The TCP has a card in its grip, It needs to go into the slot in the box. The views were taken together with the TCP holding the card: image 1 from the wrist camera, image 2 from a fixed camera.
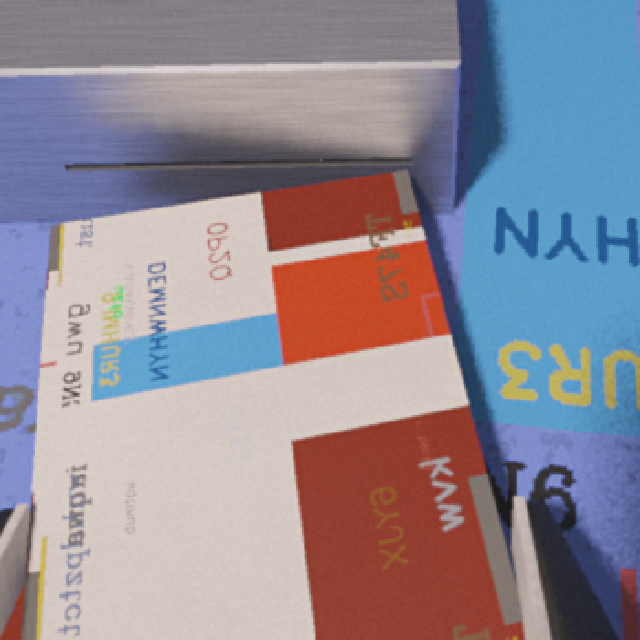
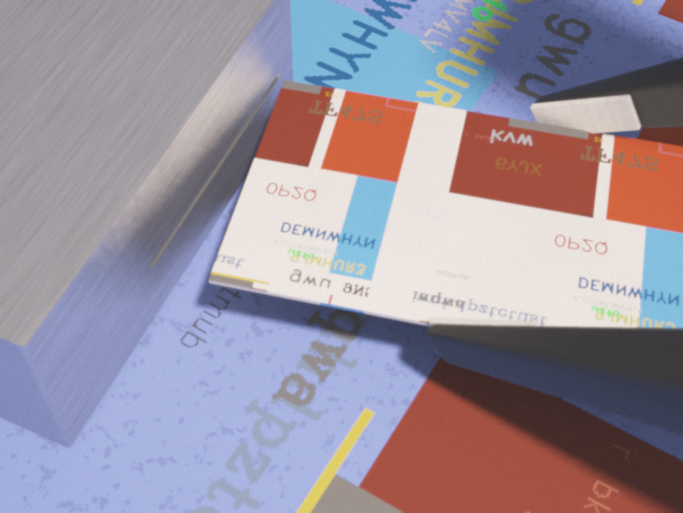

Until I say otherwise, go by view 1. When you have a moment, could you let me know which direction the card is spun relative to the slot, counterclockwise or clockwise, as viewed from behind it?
Clockwise

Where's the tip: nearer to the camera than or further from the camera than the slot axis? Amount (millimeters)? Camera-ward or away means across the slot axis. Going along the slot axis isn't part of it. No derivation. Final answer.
0.2 mm nearer

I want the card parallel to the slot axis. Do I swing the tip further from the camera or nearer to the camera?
nearer

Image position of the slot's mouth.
(239, 164)

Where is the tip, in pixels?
(234, 197)

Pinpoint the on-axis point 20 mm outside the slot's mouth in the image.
(223, 274)

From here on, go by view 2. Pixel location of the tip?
(248, 173)

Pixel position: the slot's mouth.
(219, 164)

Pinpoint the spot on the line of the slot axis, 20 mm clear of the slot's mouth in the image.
(309, 196)

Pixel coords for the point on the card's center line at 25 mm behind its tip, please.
(371, 196)

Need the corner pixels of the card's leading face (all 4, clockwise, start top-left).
(282, 84), (282, 87), (210, 276), (210, 274)

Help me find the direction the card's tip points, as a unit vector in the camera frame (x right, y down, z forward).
[-0.97, -0.18, 0.13]

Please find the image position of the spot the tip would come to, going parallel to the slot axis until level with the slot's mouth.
(219, 163)

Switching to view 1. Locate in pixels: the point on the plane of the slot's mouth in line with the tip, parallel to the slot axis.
(239, 163)
